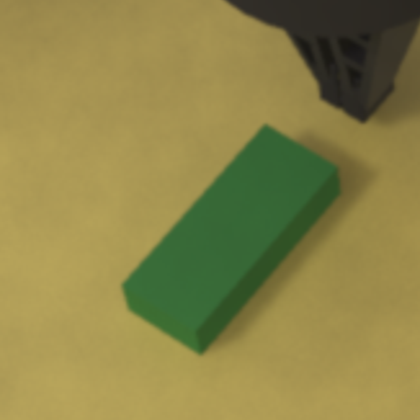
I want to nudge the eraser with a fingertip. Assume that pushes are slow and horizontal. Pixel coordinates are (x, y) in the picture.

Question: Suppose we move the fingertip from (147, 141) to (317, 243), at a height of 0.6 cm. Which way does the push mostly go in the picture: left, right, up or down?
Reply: right

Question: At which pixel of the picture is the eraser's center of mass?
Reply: (233, 237)

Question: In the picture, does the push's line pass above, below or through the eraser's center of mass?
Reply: Above it

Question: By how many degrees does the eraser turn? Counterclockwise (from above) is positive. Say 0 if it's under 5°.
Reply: -55
